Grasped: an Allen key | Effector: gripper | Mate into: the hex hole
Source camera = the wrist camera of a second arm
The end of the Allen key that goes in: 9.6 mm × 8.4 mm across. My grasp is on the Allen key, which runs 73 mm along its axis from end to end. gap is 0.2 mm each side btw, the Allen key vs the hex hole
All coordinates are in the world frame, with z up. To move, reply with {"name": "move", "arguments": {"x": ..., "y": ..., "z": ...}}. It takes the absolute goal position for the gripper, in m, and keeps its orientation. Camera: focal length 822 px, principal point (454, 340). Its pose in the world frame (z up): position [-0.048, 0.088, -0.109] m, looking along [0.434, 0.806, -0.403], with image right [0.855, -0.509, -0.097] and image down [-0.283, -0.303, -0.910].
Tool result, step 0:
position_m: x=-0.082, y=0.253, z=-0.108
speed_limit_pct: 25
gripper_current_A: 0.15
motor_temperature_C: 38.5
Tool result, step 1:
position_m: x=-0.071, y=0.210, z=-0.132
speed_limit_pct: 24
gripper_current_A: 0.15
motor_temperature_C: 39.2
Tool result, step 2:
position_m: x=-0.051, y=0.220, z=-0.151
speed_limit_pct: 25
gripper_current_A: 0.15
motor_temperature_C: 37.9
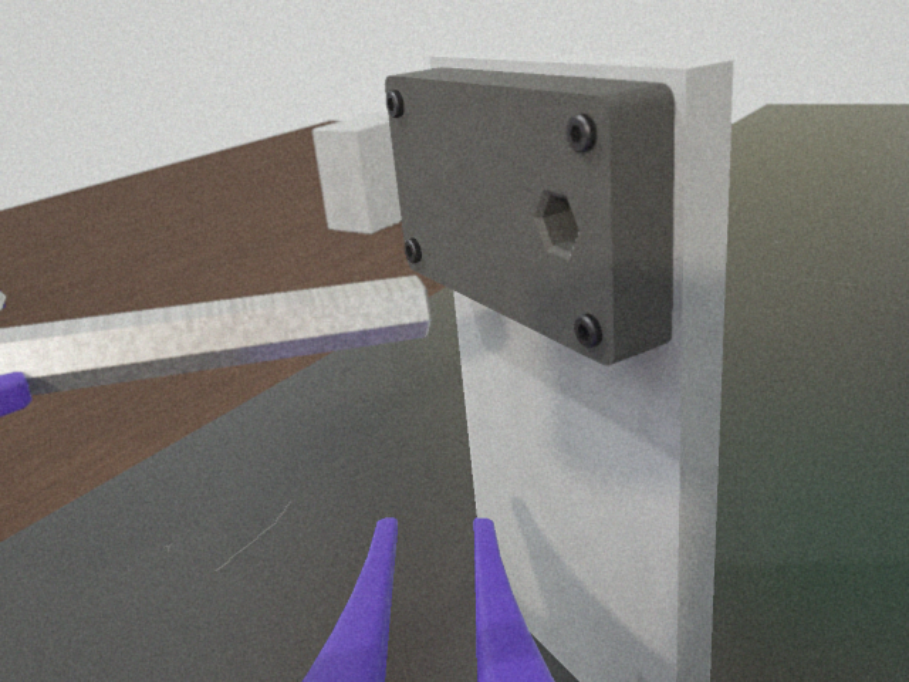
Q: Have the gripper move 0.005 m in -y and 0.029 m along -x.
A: {"name": "move", "arguments": {"x": -0.080, "y": 0.215, "z": -0.151}}
